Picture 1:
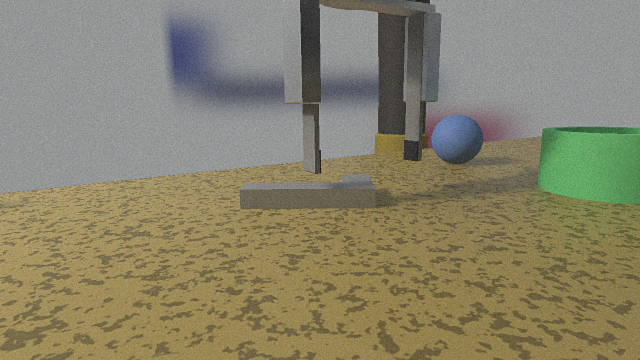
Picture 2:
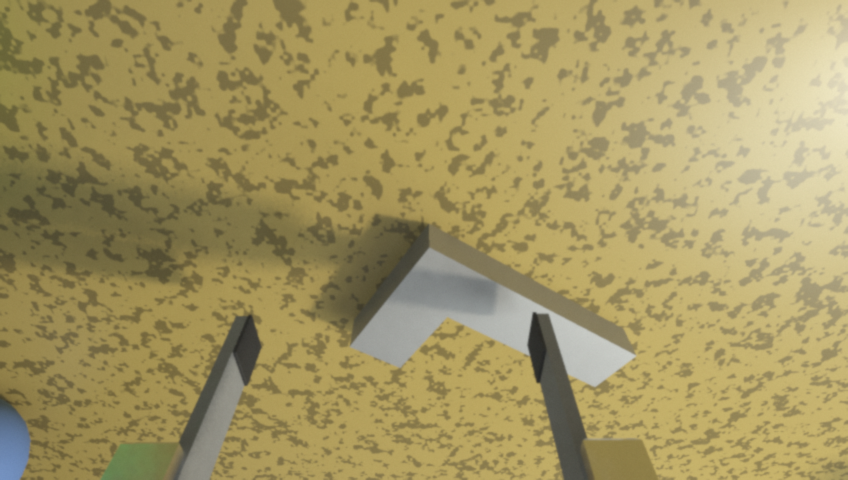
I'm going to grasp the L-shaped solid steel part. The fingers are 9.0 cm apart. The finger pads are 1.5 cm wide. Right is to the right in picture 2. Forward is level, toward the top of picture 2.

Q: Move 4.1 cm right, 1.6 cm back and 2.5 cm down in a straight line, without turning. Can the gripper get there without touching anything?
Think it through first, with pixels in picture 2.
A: Path of the gripper's tip: [393, 329] to [503, 311]
Height above the table: 2.5 cm to 0.0 cm
After 2.3 cm, a finger hits the L-shaped solid steel part at [573, 322].
Answer: No.
